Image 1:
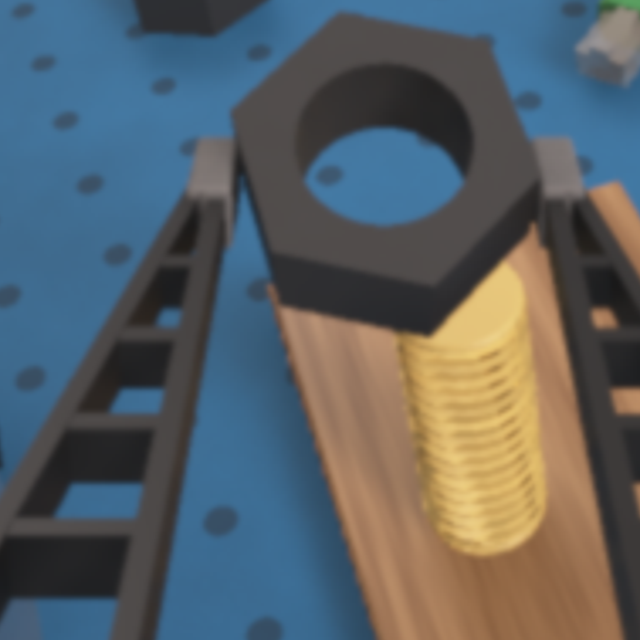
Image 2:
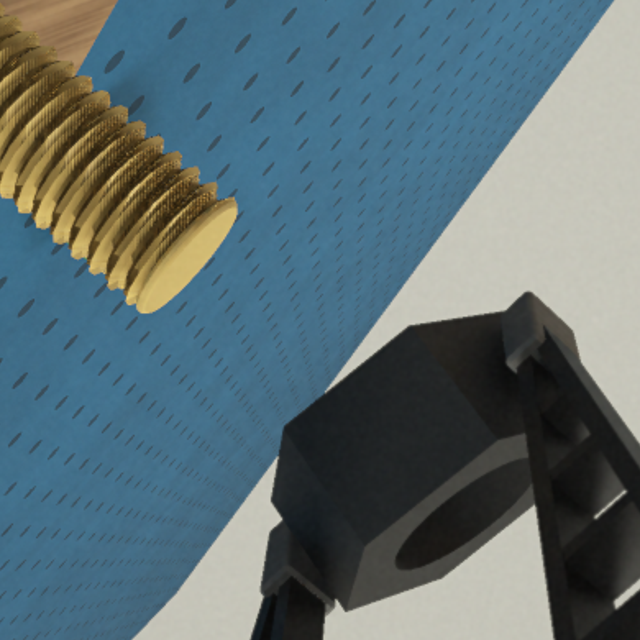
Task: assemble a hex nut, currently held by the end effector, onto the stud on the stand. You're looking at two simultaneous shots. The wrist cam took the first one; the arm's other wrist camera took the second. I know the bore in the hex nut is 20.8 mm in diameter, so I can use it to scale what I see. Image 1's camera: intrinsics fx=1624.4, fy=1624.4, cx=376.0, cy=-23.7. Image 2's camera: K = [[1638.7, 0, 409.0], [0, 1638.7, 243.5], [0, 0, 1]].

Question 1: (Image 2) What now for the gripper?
Swing the hex nut's tail end 12.8 degrees up in the image and 18.0 degrees away from the camera, pivoting on its leading end. Move the hex nut 2.0 mm down in the image and 14.5 mm away from the camera. Then push it straight on.
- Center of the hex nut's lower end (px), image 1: (383, 203)
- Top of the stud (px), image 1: (456, 296)
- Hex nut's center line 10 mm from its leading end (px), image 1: (384, 168)
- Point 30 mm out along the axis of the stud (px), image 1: (434, 141)
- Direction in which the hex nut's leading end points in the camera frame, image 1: [0.00, 0.54, 0.84]
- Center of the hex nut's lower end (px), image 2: (387, 404)
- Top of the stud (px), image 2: (192, 260)
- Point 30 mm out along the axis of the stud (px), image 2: (365, 407)
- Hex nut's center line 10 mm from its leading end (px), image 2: (433, 468)
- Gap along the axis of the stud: 32.5 mm
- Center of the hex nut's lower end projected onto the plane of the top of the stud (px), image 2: (185, 234)
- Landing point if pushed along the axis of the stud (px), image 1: (412, 373)
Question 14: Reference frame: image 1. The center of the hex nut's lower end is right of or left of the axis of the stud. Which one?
Left
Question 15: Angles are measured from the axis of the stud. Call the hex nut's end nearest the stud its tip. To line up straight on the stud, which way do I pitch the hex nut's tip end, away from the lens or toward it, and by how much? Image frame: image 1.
Toward the lens, 21.5°
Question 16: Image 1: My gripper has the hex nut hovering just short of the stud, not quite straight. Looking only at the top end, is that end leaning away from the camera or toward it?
Toward the camera.
